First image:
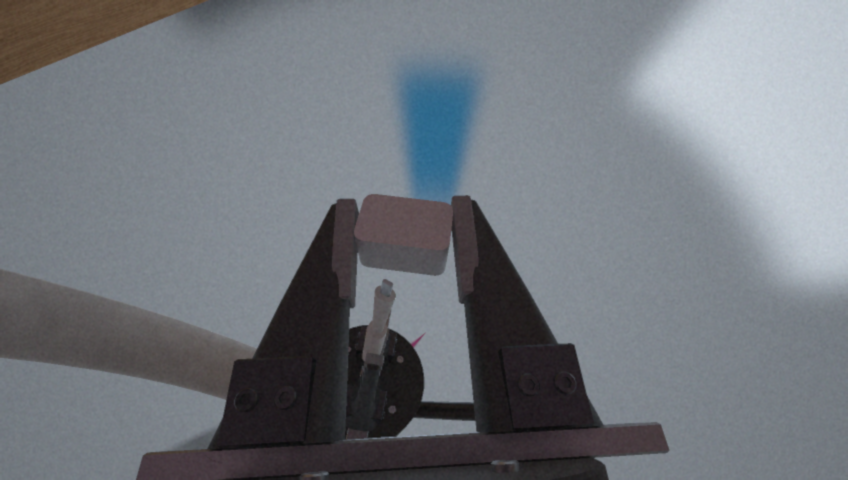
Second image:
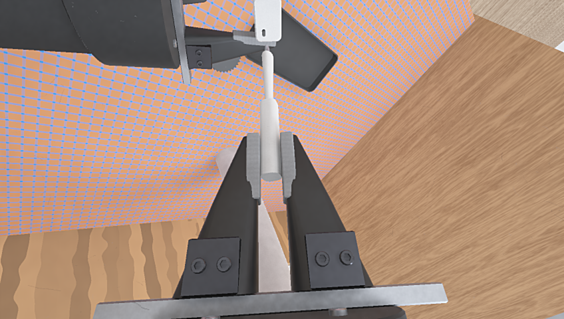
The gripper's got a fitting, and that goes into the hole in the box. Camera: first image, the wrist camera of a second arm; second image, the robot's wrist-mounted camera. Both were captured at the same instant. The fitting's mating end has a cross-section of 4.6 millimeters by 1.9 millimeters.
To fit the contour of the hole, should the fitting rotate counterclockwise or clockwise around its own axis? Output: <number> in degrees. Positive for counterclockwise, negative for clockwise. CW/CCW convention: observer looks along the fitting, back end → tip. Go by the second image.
-18

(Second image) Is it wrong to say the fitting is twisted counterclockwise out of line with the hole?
No

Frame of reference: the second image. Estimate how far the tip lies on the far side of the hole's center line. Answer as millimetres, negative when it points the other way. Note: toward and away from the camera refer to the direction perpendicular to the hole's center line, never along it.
-1

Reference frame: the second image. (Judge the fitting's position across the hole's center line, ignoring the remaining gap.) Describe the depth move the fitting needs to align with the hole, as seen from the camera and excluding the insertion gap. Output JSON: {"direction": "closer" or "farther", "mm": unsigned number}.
{"direction": "farther", "mm": 1}

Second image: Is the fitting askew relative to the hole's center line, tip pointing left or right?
Right

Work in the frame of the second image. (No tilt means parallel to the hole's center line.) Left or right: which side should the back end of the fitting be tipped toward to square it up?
Right

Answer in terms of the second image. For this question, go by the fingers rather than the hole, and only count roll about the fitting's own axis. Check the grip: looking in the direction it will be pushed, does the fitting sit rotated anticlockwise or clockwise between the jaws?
It sits rotated anticlockwise between the jaws.

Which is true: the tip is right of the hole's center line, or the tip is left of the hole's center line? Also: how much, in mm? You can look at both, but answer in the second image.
2 mm right

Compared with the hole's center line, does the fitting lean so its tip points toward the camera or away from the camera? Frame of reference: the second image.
Toward

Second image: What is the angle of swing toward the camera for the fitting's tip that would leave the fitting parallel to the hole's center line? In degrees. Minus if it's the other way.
-9
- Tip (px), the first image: x=387, y=282
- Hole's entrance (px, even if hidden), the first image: x=381, y=254
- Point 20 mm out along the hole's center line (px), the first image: x=384, y=282
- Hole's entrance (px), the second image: x=263, y=32
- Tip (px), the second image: x=267, y=47
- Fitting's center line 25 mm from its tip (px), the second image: x=268, y=74
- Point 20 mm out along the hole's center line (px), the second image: x=264, y=47
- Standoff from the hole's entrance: 22 mm
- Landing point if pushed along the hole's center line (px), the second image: x=265, y=31
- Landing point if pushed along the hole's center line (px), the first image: x=384, y=251

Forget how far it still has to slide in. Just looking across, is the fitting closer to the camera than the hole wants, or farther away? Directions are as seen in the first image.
farther away

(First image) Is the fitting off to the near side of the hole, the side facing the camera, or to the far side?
far
